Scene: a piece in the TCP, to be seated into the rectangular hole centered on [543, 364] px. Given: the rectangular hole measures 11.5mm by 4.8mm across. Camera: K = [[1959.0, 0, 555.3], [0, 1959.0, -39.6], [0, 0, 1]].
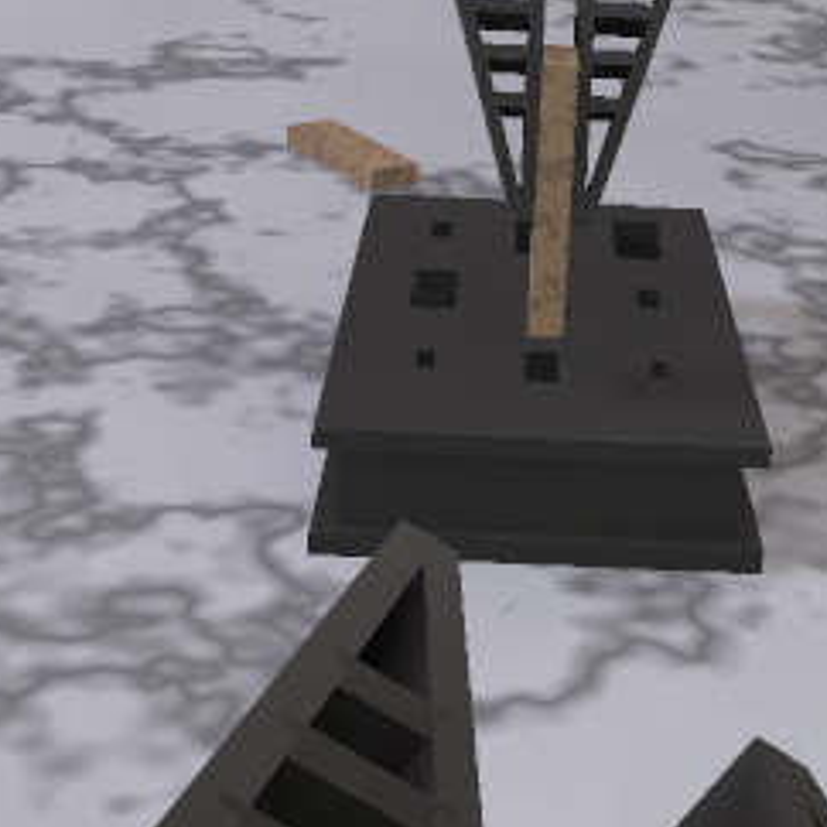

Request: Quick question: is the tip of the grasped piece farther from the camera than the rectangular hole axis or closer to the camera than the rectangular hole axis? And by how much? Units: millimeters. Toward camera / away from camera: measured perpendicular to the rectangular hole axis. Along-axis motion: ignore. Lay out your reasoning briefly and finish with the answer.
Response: Tip at [544, 320], rectangular hole at [543, 364]
Gap along the axis ≈ 9.1 mm
Pushed straight in, it lands at [541, 384]
Its miss has a component of 20.4 px closer to the camera
Scale that way ≈ 2.86 px/mm
Offset = 20.4 / 2.86 = 7.1 mm
Answer: closer, 7.1 mm
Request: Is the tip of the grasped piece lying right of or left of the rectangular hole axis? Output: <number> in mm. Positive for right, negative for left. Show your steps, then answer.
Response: Tip at [544, 320], rectangular hole at [543, 364]
Gap along the axis ≈ 9.1 mm
Pushed straight in, it lands at [541, 384]
Its miss has a component of 1.0 px left
Scale that way ≈ 7.29 px/mm
Offset = 1.0 / 7.29 = 0.1 mm
Answer: -0.1
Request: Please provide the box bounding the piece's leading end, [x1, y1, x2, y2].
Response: [528, 305, 562, 337]
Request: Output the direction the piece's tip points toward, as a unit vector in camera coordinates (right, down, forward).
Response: [-0.06, 0.98, 0.19]
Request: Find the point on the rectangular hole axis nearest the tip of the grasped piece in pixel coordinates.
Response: [547, 302]
